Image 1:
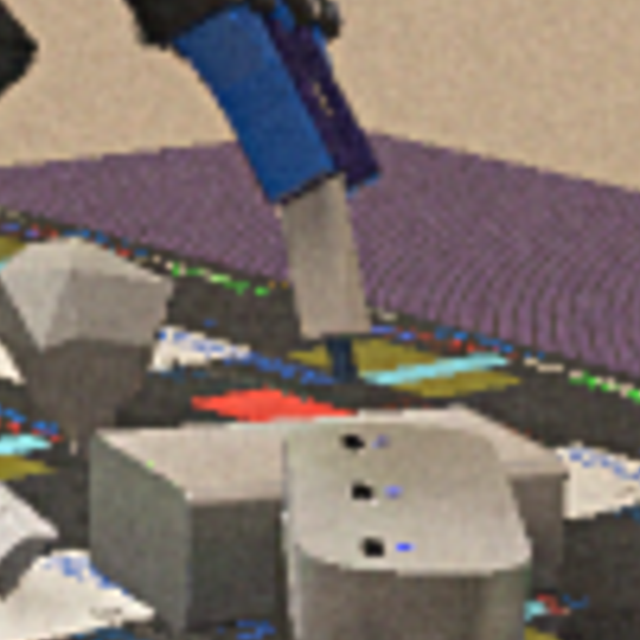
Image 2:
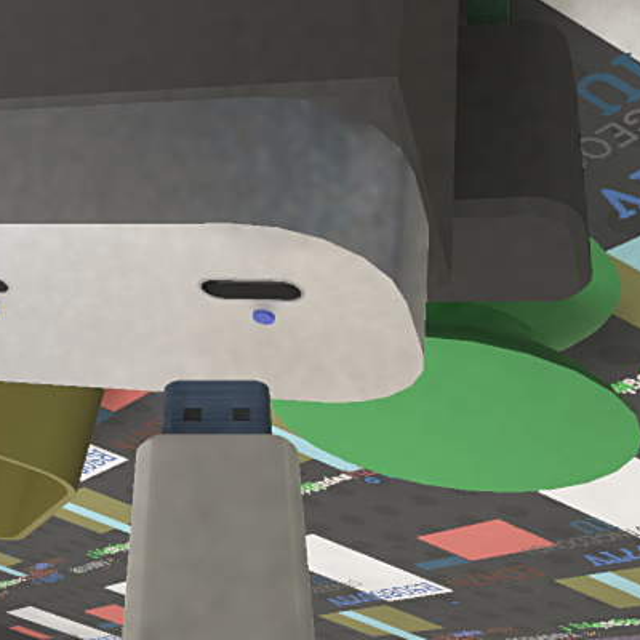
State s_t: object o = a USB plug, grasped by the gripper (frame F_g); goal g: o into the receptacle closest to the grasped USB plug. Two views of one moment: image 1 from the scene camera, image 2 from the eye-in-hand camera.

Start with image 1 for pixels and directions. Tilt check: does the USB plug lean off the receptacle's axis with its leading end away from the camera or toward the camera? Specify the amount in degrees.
toward, 15°
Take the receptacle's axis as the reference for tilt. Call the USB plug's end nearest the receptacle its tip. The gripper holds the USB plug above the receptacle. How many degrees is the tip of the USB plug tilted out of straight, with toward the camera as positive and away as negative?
+15°
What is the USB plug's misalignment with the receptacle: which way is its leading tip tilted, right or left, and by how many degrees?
Right, 14 degrees
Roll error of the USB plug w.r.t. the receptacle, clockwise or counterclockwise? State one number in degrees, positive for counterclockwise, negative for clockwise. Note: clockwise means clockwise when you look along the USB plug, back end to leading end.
-16
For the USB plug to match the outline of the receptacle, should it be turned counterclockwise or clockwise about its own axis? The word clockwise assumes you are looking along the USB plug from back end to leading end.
counterclockwise
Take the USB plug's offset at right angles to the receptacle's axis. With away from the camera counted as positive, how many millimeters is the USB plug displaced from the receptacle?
-1 mm
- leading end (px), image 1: [346, 382]
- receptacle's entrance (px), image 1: [353, 442]
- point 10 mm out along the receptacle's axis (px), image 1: [356, 378]
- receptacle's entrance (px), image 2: [250, 289]
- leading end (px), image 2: [216, 388]
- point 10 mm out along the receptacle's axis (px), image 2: [229, 404]
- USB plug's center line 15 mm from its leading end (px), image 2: [217, 581]
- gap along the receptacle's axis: 0.009 m
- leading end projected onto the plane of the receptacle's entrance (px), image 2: [237, 280]
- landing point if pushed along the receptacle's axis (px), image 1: [343, 443]
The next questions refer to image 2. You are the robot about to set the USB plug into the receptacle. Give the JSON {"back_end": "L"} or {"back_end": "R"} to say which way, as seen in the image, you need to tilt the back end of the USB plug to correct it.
{"back_end": "L"}
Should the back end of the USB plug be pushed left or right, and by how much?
Left, 10°
